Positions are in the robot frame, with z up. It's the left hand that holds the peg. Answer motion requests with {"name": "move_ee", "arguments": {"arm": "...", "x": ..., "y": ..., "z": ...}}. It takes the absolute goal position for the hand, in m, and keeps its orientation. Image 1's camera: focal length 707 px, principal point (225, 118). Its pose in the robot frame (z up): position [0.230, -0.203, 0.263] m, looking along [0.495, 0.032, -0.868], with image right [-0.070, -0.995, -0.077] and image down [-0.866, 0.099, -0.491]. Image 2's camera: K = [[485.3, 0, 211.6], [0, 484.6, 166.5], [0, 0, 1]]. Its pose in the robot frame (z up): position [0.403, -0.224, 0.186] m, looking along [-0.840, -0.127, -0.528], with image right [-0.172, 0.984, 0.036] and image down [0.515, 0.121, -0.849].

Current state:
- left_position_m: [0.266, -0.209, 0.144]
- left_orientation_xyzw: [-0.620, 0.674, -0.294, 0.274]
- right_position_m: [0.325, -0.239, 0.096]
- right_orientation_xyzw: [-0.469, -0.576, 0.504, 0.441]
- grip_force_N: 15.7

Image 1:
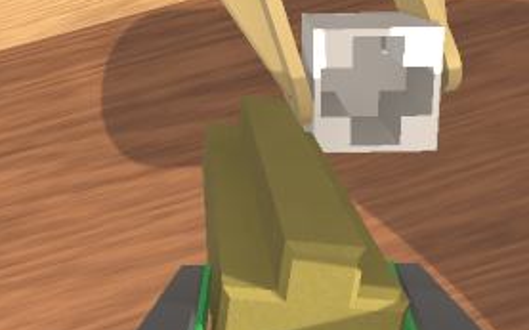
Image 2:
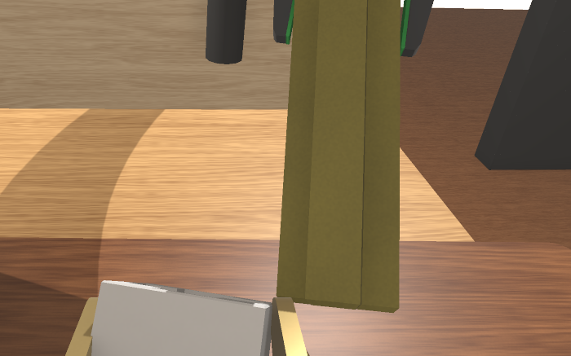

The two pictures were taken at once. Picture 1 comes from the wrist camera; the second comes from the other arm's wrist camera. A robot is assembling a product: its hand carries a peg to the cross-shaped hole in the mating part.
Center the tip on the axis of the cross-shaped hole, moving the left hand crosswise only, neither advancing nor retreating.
{"name": "move_ee", "arguments": {"arm": "left", "x": 0.274, "y": -0.242, "z": 0.152}}
